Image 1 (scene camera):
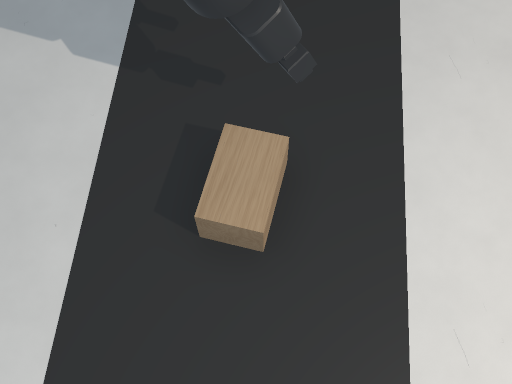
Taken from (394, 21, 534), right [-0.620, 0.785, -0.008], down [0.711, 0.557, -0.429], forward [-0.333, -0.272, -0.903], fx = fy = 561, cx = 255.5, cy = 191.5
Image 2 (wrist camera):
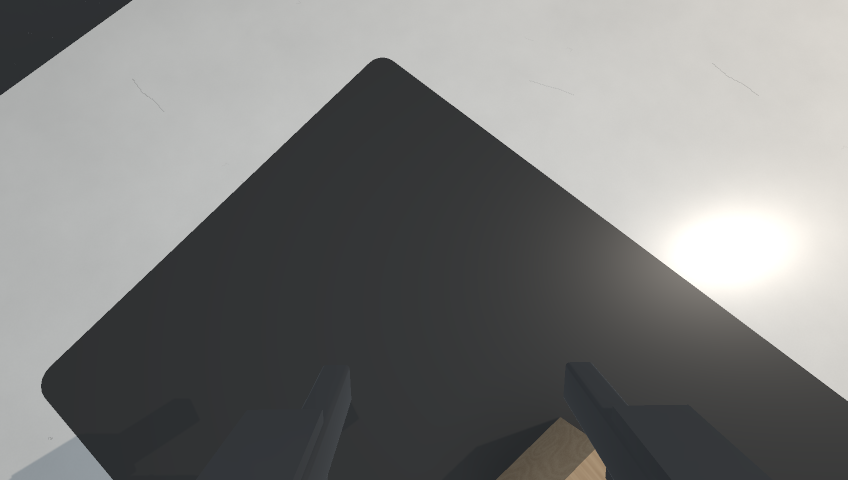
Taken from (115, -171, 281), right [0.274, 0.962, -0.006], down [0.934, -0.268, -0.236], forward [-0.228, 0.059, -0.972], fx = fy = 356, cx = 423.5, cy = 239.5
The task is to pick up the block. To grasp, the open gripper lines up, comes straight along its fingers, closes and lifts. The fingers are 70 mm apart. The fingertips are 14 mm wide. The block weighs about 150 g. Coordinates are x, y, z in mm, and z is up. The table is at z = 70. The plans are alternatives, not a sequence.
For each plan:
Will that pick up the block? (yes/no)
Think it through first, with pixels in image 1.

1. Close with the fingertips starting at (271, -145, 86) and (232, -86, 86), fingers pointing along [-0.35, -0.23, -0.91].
Open fingertips: (198, 206) and (278, 212)
Their height above the table: 16 mm
Way in: clear.
The fingers overlap it by 36 mm from their tips.
Width at the pads: 62 mm
Once gripped, the pads press on it about 10° from head-on.
Weight: about 150 g
Center of mass: (244, 187)
The pads can hold that.
Answer: yes

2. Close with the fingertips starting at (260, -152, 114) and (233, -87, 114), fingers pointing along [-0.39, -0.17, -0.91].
Open fingertips: (196, 179) and (277, 198)
Their height above the table: 44 mm
Way in: clear.
The fingers overlap it by 5 mm from their tips.
Width at the pads: 57 mm
Once gripped, the pads press on it head-on.
Weight: about 150 g
Center of mass: (244, 187)
The pads can hold that.
Answer: yes

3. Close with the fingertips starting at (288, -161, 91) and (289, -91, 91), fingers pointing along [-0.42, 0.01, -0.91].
Open fingertips: (170, 207) and (232, 255)
Their height above the table: 21 mm
Way in: clear.
The fingers overlap it by 13 mm from their tips.
They meet a corner or a slope.
That's too steep for friction to hold.
Answer: no
